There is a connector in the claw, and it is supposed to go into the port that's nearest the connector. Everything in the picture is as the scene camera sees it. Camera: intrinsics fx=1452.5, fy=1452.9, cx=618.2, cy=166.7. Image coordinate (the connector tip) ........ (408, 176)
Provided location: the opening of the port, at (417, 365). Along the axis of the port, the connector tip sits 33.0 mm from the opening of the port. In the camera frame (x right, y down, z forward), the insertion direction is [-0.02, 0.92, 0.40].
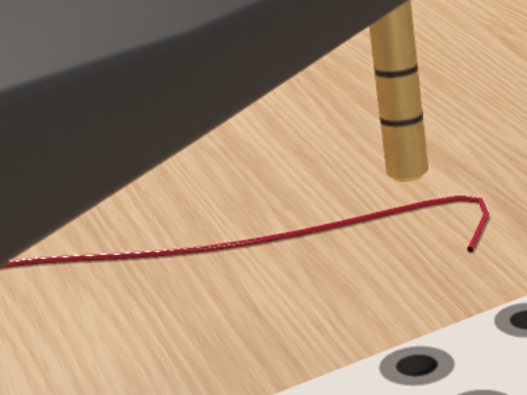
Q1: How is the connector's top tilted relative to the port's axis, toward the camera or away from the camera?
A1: Away
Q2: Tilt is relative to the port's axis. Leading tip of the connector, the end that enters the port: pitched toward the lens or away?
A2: Toward the lens
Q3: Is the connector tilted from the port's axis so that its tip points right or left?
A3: Right
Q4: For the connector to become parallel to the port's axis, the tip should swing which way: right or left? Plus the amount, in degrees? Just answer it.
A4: 3° left
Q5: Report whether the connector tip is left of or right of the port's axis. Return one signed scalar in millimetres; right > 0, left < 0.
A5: 0.0
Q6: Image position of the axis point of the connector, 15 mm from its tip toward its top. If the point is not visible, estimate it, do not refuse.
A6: (397, 80)
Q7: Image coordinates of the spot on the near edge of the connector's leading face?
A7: (408, 181)
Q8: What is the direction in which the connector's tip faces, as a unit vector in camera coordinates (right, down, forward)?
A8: [0.05, 0.93, 0.36]
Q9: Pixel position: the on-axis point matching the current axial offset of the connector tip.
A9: (408, 176)
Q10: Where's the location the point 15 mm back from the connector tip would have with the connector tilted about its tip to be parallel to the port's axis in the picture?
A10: (403, 82)
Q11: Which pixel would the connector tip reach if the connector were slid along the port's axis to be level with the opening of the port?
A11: (416, 365)
